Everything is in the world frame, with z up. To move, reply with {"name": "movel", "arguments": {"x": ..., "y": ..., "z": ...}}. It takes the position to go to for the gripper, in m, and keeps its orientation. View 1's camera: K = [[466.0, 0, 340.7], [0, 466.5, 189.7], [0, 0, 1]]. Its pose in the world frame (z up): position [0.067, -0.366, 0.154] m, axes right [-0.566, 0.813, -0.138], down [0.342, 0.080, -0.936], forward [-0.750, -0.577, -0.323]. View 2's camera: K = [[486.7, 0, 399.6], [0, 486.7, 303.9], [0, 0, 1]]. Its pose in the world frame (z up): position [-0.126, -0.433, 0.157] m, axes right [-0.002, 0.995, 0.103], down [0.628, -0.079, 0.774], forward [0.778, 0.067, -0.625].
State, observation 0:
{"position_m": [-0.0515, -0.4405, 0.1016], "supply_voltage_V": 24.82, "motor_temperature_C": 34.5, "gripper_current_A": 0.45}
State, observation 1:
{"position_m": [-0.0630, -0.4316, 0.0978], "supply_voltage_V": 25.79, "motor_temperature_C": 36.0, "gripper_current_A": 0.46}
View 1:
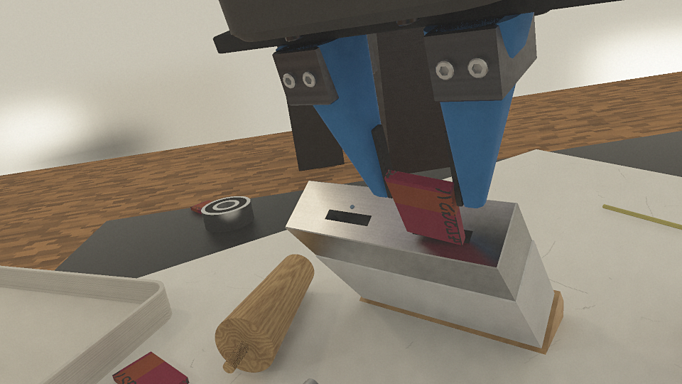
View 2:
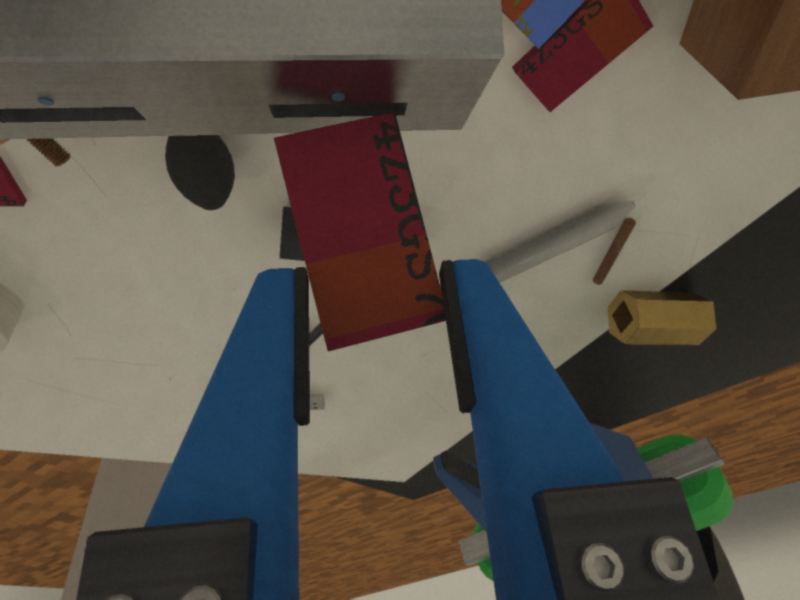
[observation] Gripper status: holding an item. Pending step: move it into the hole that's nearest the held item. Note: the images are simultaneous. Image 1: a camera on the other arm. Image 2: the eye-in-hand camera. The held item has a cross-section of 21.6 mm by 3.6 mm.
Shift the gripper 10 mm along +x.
{"name": "movel", "arguments": {"x": -0.0530, "y": -0.4316, "z": 0.0978}}
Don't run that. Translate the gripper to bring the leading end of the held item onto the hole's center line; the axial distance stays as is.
{"name": "movel", "arguments": {"x": -0.0647, "y": -0.4306, "z": 0.0991}}
